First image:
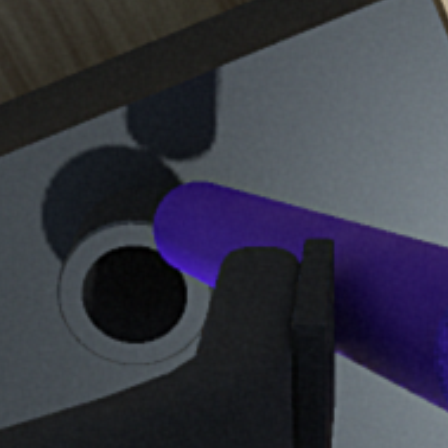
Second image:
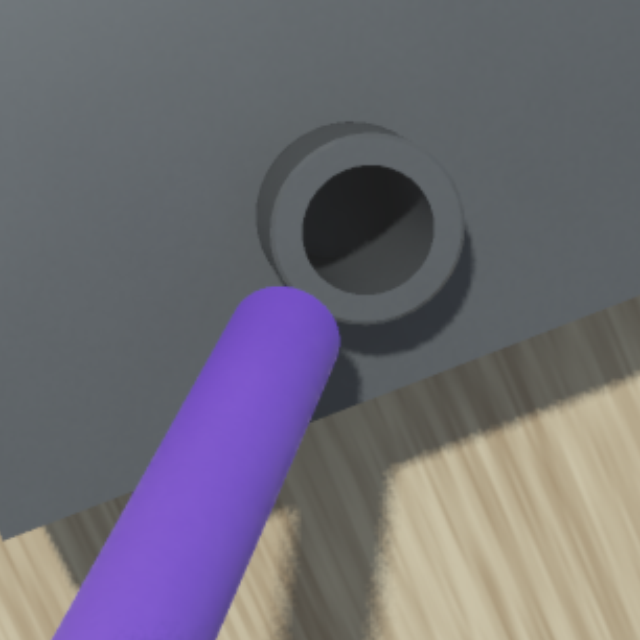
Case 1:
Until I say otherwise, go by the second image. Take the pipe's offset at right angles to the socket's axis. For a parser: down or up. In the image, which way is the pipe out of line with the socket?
down
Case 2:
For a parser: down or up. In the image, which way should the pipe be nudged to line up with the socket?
up
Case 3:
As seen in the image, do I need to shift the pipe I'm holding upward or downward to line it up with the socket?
upward
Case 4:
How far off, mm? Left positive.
7.8 mm
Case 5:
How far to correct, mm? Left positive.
-7.8 mm
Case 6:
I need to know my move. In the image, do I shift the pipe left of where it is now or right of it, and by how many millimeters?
Right of it, 7.8 mm
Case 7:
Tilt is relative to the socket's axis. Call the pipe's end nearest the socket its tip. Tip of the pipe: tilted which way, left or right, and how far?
18.6° to the right
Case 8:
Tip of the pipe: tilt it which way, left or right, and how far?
18.6° to the left
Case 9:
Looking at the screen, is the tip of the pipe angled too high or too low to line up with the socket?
Too high
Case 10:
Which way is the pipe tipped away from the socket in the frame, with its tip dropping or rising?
rising
